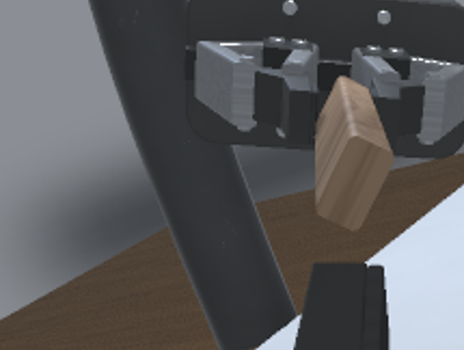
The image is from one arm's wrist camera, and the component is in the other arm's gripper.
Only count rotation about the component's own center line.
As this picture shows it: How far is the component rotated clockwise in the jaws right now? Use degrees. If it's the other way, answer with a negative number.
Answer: +22
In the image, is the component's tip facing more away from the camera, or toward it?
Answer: Toward
